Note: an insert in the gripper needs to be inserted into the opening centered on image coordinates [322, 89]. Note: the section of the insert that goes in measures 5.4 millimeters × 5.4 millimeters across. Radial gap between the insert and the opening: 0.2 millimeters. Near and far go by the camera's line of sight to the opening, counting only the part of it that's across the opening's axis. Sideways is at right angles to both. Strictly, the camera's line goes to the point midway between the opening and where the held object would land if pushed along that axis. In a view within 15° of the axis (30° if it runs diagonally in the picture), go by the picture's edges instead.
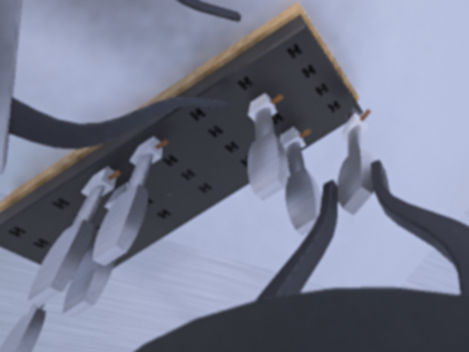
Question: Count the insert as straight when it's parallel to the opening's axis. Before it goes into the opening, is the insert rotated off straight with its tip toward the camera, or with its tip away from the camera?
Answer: It's rotated with its tip away from the camera.
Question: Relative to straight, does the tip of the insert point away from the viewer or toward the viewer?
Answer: away
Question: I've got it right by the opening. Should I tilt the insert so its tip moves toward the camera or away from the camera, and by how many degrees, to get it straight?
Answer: Tip toward the camera, 16°
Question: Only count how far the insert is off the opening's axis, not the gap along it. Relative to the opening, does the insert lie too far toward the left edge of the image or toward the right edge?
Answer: It lies too far toward the right edge.
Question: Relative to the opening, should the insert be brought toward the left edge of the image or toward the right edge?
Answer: It should be brought toward the left edge.
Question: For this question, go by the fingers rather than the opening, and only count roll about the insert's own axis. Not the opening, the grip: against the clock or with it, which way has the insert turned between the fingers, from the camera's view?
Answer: against
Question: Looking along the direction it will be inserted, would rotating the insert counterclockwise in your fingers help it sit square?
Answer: No
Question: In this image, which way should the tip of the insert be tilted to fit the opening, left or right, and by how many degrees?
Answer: Left, 9 degrees
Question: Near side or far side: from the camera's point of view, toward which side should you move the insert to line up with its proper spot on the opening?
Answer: Near side
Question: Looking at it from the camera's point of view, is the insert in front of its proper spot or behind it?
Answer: behind
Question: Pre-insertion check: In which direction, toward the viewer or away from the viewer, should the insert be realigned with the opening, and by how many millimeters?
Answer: Toward the viewer, 14.7 mm
